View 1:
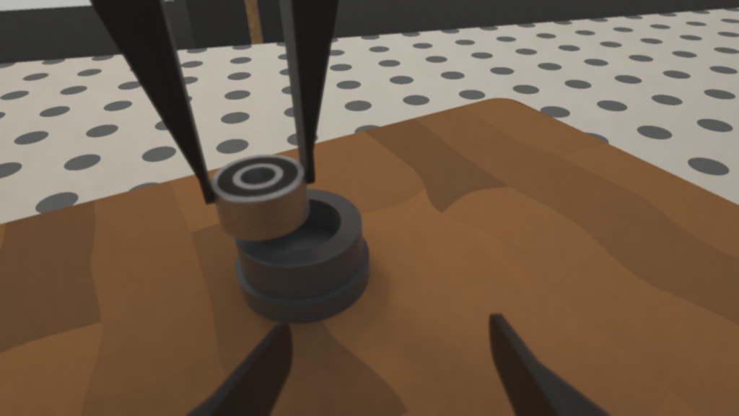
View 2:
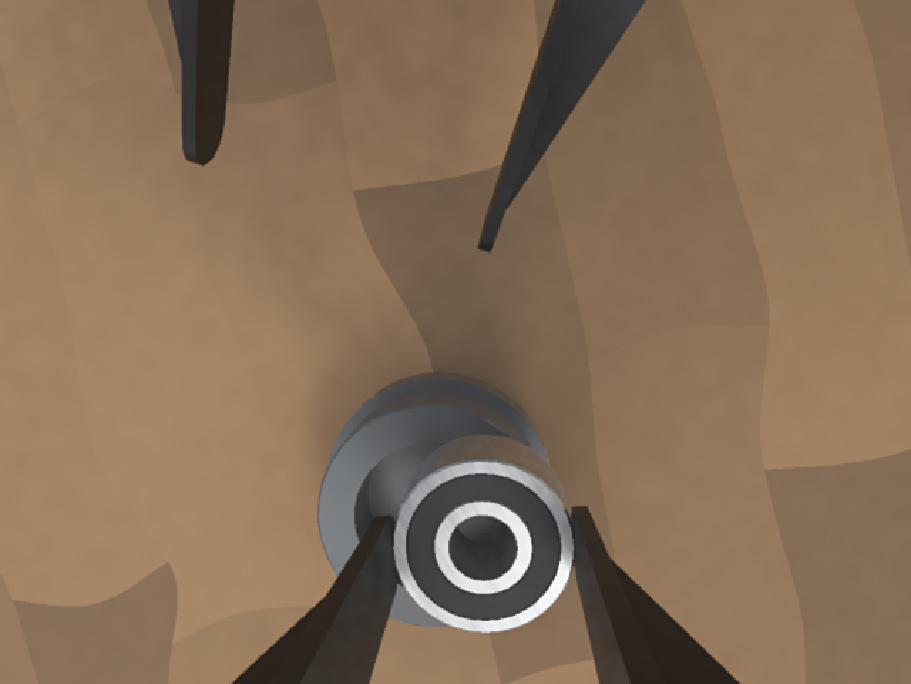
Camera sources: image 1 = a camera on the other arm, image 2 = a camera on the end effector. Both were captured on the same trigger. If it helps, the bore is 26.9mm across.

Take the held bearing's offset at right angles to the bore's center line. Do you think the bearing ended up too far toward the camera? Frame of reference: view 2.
Yes

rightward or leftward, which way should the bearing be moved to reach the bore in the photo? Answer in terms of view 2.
leftward

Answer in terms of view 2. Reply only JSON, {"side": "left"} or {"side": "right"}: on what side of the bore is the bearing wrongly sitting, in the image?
{"side": "right"}

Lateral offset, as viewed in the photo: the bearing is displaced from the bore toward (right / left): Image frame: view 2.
Right
